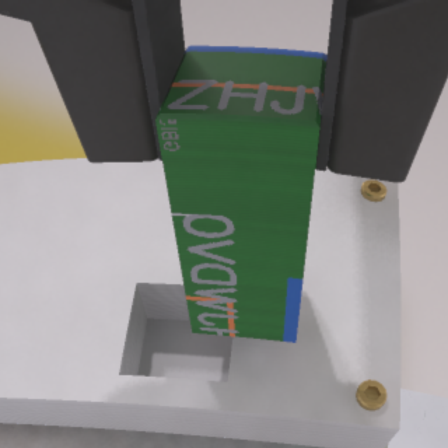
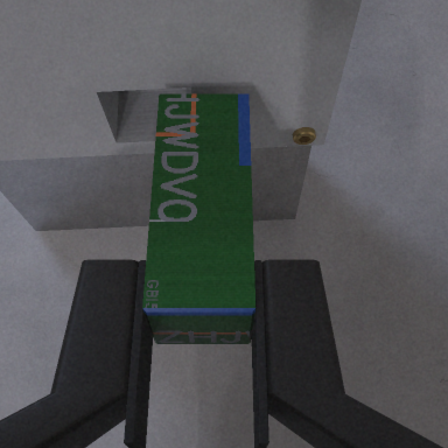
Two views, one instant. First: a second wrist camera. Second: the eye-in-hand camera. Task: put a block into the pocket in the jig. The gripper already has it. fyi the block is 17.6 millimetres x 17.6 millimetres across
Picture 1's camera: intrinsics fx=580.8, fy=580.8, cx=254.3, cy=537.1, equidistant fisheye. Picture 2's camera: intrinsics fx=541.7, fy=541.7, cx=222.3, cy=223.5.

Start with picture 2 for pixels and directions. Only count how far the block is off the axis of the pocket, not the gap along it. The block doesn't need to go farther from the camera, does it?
Yes, it does.
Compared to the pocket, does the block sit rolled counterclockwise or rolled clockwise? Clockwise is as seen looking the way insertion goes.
Clockwise
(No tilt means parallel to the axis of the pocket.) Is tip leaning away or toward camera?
away
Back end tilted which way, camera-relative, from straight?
Toward the camera.
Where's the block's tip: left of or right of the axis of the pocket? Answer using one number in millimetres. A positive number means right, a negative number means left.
11.7
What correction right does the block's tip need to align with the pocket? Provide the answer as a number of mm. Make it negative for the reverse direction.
-11.7
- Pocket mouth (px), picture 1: (179, 329)
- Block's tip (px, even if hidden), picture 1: (250, 298)
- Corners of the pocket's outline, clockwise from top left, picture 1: (136, 282), (238, 288), (227, 382), (118, 374)
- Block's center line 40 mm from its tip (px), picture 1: (247, 112)
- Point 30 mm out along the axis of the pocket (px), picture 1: (159, 230)
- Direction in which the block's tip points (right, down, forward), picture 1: [0.00, 0.23, 0.97]
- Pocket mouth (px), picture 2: (150, 117)
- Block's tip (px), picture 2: (205, 121)
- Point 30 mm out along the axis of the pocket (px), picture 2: (148, 242)
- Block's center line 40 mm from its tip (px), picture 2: (201, 300)
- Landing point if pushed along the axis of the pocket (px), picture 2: (204, 101)
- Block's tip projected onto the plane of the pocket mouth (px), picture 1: (250, 312)
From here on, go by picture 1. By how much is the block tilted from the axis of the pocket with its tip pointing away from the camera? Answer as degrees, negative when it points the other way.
-6.3
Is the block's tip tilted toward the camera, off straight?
Yes.
